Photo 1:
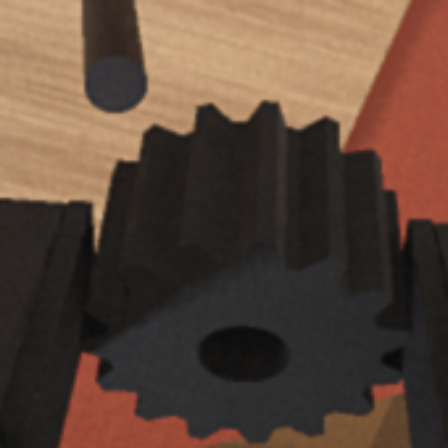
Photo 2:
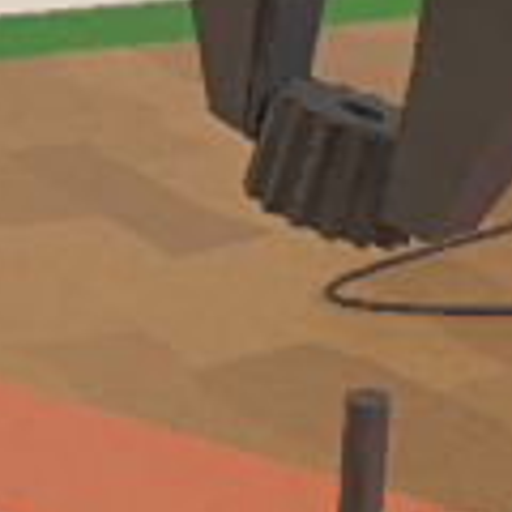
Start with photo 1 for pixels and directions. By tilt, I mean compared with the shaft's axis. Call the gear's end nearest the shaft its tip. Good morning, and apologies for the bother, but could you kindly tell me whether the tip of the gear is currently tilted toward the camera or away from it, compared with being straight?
Toward
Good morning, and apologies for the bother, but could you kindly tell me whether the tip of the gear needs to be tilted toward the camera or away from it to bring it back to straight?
Away
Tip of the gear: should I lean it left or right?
Left.
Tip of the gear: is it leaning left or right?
Right.
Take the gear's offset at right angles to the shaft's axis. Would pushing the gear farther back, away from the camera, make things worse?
Yes
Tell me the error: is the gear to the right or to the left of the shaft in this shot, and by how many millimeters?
To the right, 9 millimeters
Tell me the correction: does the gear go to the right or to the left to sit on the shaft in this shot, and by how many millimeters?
To the left, 9 millimeters
